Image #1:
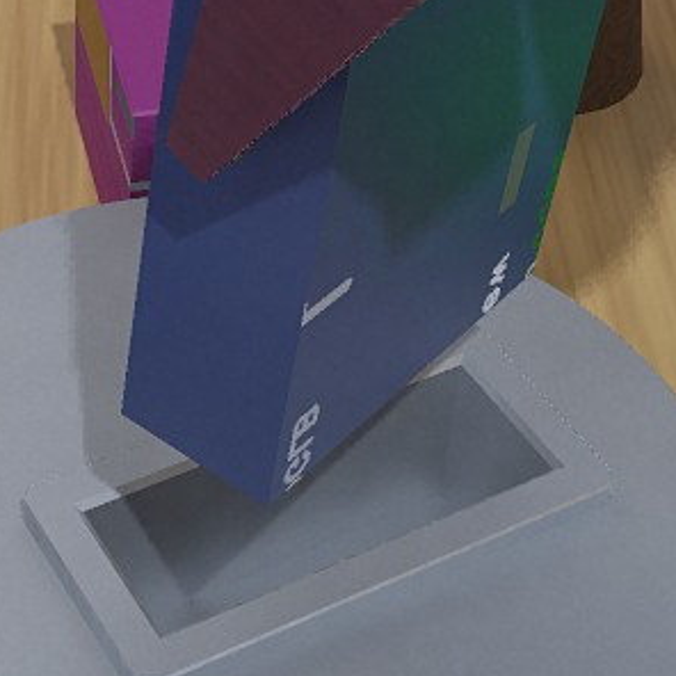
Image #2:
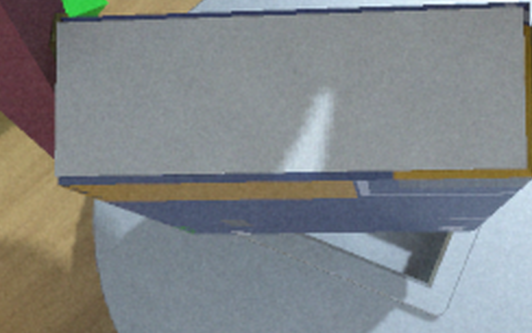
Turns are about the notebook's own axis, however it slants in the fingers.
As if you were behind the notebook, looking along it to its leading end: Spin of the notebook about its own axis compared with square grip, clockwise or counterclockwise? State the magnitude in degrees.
0°

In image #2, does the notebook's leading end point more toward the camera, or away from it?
away

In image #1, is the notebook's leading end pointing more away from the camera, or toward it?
away
